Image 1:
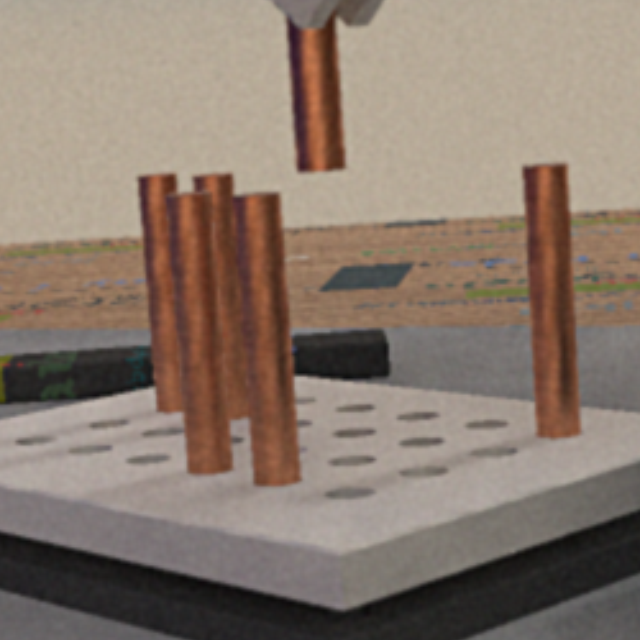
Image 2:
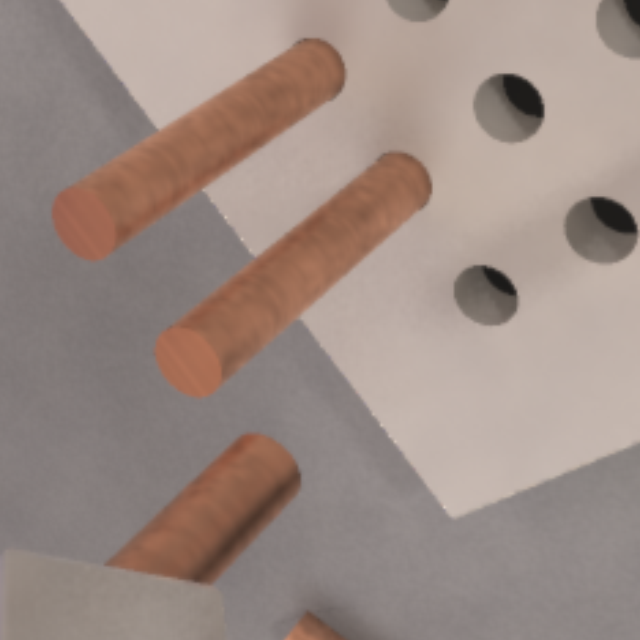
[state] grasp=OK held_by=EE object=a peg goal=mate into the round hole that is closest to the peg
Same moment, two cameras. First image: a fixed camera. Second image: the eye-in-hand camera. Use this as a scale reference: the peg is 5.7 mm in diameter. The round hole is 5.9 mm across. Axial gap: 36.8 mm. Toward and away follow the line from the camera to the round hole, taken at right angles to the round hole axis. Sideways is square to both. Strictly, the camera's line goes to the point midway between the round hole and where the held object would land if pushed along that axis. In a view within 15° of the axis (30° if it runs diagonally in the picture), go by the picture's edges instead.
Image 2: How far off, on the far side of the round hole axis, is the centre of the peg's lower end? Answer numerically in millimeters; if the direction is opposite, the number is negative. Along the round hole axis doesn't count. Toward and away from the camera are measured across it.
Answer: -3.1
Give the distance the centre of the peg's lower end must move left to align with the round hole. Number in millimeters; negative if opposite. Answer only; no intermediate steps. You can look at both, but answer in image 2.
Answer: -2.9
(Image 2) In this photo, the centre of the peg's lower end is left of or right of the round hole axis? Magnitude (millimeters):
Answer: 2.9 mm left
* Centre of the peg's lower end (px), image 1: (321, 170)
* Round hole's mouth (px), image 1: (350, 493)
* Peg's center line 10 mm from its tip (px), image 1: (315, 81)
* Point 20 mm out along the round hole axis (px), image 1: (338, 320)
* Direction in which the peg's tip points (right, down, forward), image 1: [0.07, 0.99, 0.16]
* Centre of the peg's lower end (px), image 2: (264, 468)
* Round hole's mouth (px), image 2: (485, 295)
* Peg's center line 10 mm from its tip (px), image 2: (185, 547)
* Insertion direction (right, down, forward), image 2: [0.60, -0.46, 0.65]
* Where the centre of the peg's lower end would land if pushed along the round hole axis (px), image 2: (481, 251)
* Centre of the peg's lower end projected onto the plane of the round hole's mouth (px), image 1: (343, 485)
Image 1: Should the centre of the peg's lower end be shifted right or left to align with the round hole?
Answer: Right
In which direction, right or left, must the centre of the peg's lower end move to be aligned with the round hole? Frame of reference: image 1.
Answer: Right
